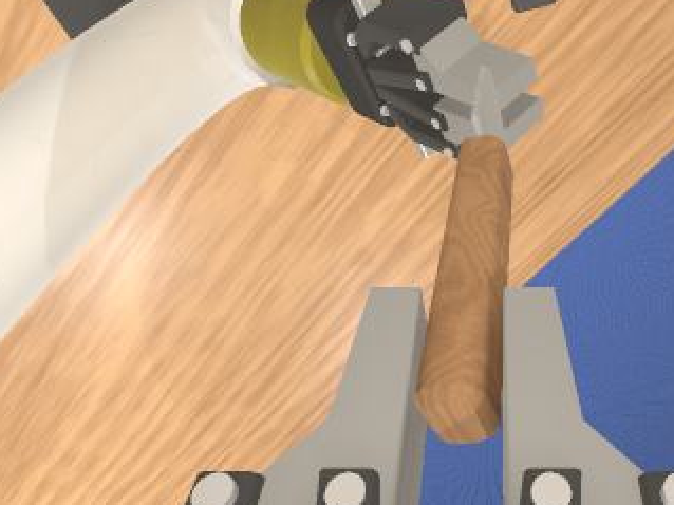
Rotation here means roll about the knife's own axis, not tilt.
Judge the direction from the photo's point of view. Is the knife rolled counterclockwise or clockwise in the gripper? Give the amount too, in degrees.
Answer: counterclockwise, 14°

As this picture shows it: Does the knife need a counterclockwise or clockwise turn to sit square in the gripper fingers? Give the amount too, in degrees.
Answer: clockwise, 14°
